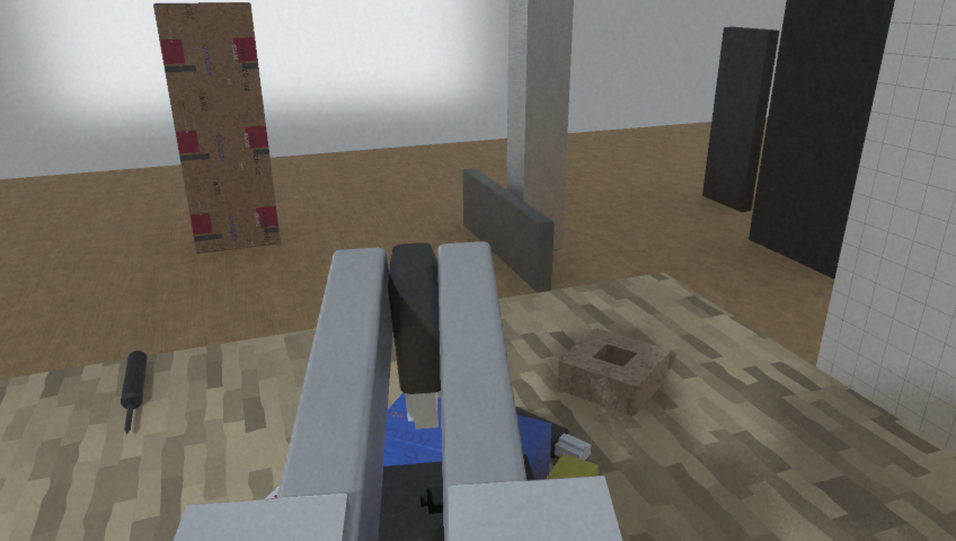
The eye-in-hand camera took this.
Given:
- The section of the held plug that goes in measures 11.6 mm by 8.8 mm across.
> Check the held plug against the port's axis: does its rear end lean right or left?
Left

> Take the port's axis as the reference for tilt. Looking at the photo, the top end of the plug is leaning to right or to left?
left

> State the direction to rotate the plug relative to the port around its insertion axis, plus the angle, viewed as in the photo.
counterclockwise, 4°

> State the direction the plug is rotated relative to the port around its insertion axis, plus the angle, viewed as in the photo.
clockwise, 4°

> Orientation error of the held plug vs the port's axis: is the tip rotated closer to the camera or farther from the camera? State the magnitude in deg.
9 degrees farther

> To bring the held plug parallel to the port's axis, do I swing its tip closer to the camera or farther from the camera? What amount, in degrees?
9 degrees closer

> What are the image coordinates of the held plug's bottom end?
x=427, y=414

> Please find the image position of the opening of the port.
x=439, y=499

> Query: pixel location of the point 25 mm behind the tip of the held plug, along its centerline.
x=420, y=348

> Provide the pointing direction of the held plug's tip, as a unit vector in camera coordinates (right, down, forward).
[0.03, 0.85, 0.53]

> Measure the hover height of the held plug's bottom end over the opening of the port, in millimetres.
30.6

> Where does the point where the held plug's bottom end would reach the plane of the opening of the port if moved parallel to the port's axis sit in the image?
x=430, y=496
